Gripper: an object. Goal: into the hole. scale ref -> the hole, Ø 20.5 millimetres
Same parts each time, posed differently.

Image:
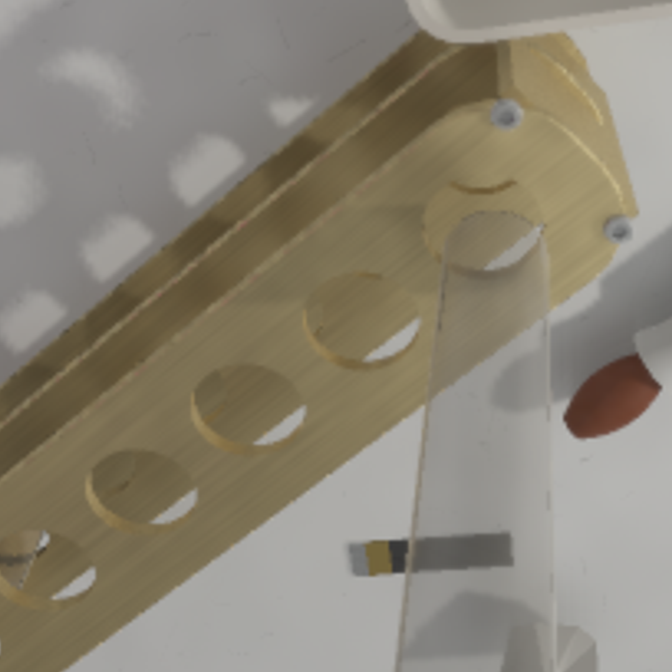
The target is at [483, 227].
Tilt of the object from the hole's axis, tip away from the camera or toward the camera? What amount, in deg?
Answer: toward, 3 degrees
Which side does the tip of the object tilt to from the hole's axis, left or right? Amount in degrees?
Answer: right, 3 degrees

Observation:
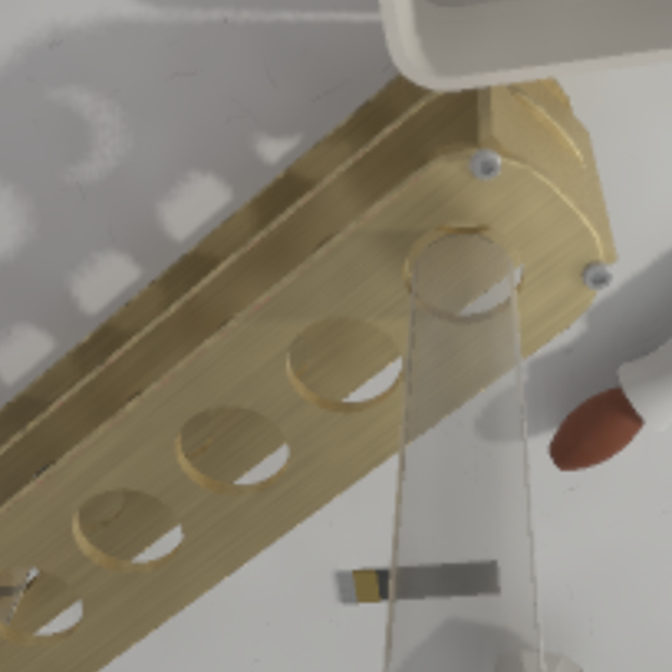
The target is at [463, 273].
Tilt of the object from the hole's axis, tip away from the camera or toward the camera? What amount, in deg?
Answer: 0 degrees
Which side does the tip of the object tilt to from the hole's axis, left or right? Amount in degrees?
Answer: 0 degrees

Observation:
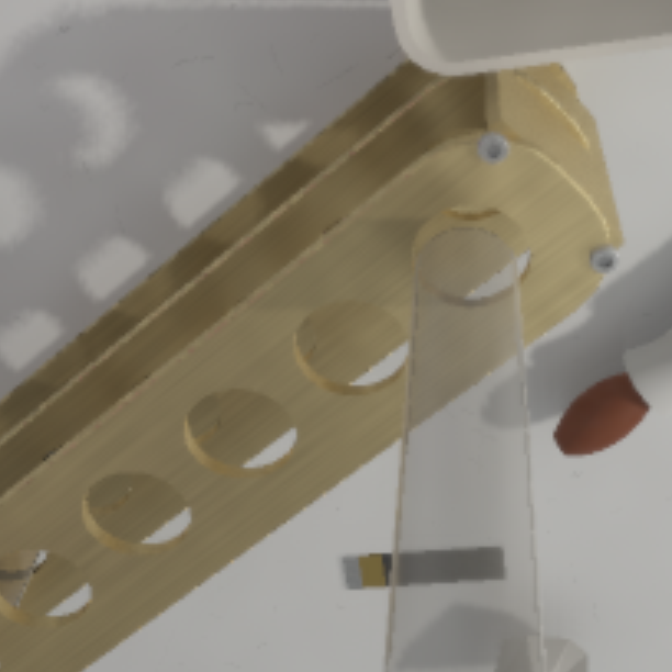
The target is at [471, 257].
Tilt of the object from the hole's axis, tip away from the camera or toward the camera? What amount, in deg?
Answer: toward, 1 degree
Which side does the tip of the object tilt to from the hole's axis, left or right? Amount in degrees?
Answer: 0 degrees

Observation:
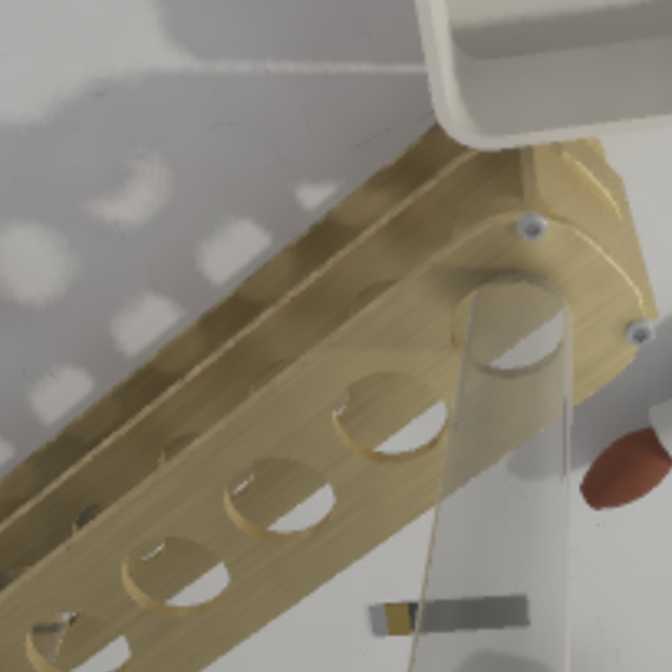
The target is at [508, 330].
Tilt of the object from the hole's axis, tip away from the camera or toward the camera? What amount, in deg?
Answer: away, 6 degrees
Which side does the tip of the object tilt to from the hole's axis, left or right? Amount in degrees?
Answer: right, 5 degrees

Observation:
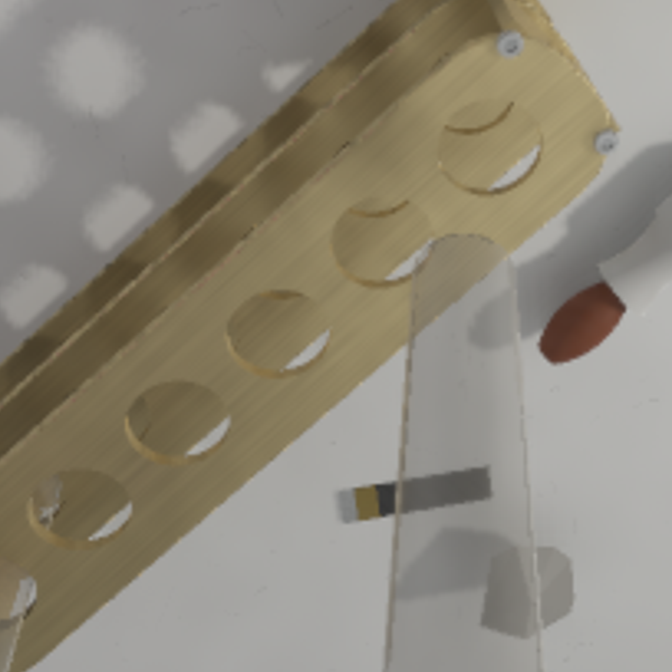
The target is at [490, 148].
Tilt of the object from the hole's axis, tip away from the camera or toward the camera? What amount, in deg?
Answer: 0 degrees
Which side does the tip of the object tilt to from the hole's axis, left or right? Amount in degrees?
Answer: right, 8 degrees

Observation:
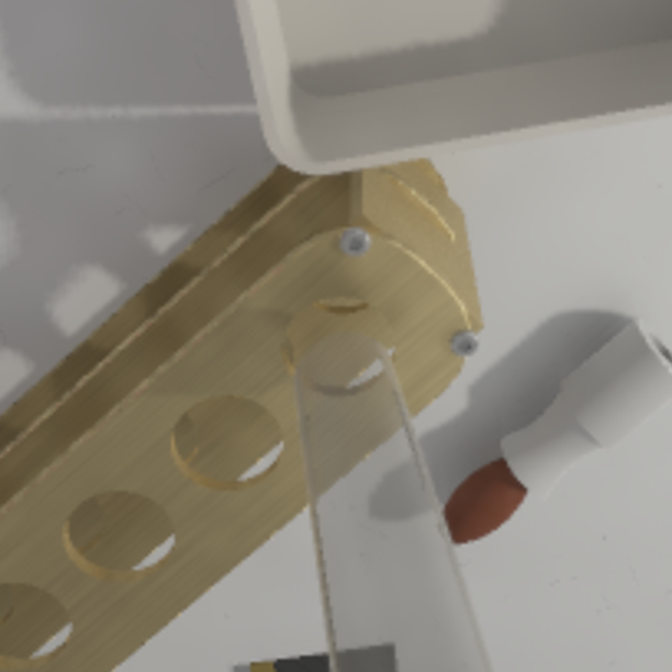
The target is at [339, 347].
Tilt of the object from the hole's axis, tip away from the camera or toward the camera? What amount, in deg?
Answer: away, 8 degrees
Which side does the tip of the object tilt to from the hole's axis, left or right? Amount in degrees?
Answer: left, 7 degrees
